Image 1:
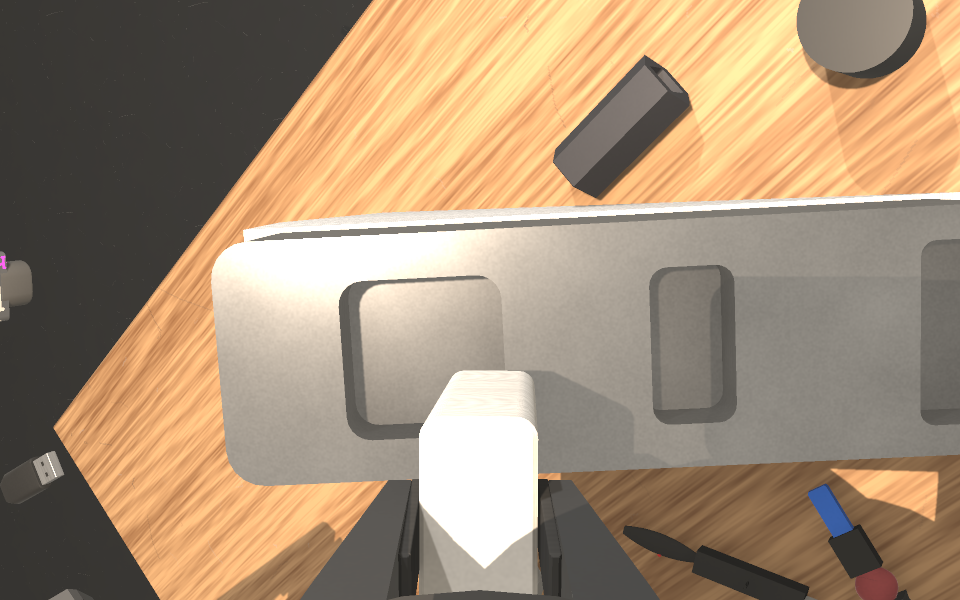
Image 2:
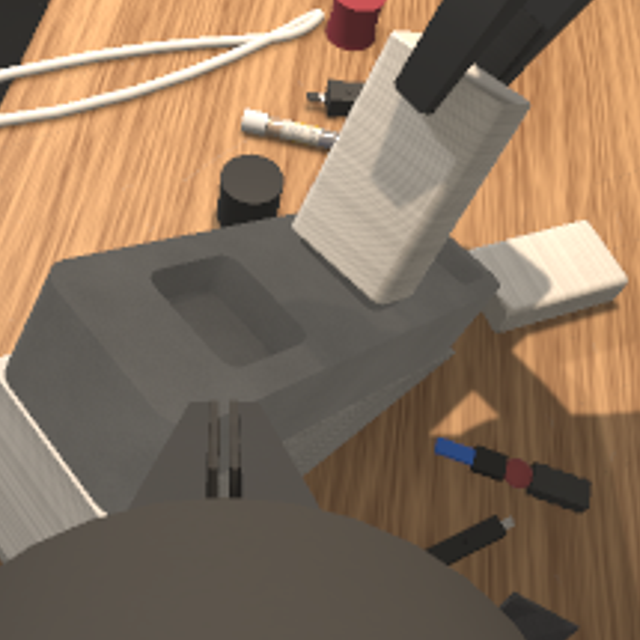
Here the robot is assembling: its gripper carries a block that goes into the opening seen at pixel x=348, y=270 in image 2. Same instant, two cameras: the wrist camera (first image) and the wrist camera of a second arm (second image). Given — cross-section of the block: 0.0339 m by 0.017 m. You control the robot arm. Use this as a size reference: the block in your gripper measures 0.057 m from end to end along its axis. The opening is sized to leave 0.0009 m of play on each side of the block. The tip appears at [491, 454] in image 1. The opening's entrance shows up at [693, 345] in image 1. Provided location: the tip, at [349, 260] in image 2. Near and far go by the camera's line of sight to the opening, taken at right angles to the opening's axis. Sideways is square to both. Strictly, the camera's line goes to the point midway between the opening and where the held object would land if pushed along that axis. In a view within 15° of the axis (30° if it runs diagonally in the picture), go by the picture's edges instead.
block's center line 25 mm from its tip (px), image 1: [486, 483]
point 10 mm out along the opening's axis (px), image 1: [702, 353]
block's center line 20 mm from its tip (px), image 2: [385, 198]
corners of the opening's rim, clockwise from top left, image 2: [295, 238], [327, 230], [402, 302], [372, 314]
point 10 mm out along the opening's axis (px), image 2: [364, 247]
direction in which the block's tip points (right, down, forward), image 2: [-0.37, 0.78, 0.50]
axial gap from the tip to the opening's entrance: 27.6 mm
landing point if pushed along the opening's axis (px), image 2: [299, 333]
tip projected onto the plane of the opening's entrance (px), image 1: [492, 421]
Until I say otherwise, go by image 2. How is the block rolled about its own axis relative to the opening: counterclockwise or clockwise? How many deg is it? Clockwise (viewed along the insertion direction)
3.1° clockwise
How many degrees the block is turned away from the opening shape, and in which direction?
3.1° clockwise
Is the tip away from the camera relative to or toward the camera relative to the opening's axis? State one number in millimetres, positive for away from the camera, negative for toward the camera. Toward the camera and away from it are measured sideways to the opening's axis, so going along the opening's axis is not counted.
-48.1
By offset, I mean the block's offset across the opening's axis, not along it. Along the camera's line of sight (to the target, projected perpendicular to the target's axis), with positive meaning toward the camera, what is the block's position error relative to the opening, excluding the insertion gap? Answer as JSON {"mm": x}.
{"mm": 48.1}
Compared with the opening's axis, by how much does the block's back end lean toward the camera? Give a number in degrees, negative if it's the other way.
-0.4
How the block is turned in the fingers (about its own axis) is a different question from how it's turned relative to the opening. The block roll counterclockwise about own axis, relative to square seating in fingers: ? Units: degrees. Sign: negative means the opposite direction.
-0.2
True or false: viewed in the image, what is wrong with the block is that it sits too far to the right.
False
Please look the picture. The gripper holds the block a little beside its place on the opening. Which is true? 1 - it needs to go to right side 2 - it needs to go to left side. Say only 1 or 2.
1
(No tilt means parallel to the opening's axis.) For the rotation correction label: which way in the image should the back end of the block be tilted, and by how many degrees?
Right, 4.6°
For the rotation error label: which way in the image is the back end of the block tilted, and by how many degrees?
Left, 4.6°
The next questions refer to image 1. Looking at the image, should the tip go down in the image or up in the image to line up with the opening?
up
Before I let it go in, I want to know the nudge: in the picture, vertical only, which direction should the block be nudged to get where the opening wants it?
Up
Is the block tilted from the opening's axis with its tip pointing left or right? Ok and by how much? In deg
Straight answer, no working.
1.4° right
